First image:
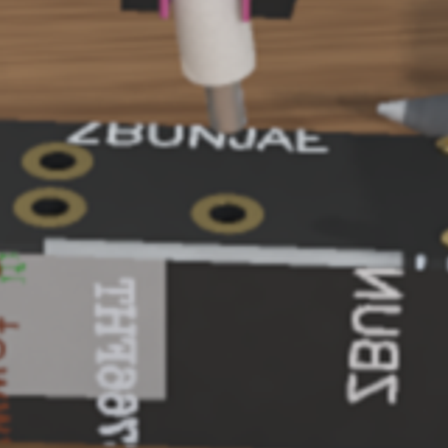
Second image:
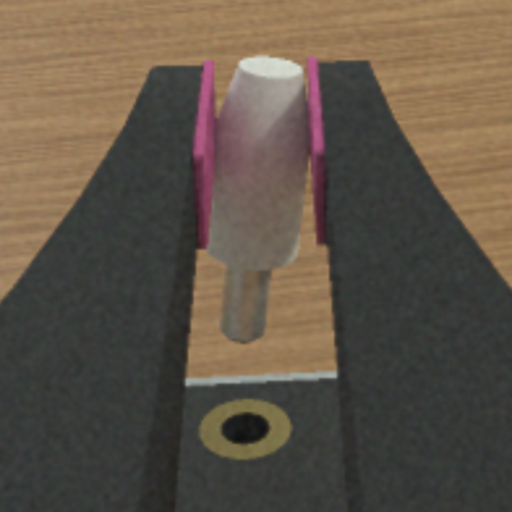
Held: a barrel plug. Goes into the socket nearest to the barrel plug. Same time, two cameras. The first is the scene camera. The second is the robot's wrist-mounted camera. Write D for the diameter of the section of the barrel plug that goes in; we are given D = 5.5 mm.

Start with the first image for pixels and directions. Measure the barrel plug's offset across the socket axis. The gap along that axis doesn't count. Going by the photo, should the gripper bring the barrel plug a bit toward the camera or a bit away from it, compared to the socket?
A bit toward the camera, 1.7 mm.

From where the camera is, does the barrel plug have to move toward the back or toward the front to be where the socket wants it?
front

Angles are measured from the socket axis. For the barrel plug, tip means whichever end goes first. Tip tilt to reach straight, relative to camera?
4° toward the camera.

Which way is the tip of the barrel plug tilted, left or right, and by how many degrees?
Right, 8 degrees

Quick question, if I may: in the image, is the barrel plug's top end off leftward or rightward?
It is off 8° leftward.
